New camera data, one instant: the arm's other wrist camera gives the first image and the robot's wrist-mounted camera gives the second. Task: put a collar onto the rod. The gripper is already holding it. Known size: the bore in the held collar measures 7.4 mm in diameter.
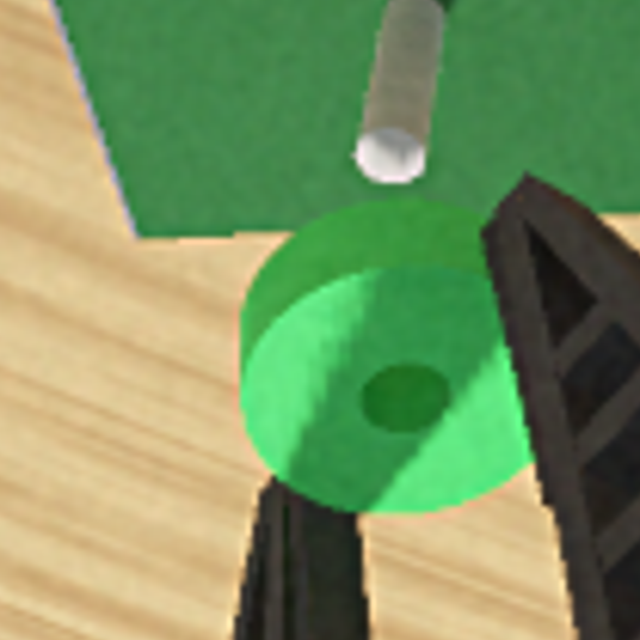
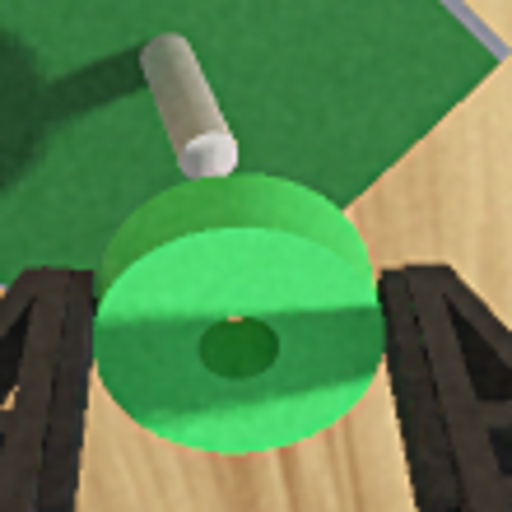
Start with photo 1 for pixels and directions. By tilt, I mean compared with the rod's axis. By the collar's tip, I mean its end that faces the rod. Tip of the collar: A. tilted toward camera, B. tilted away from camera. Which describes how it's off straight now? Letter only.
B
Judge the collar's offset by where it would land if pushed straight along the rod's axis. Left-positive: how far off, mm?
-3.0 mm
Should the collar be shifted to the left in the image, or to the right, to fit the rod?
It should be shifted to the left.
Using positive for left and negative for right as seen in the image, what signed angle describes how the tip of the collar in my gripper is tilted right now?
10°
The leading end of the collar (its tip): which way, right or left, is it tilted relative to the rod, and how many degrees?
Left, 10°
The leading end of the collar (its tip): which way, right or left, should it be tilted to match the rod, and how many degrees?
Right, 10°
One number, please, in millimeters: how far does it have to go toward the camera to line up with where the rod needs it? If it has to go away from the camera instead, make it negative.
-2.2 mm
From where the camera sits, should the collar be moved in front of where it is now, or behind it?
behind
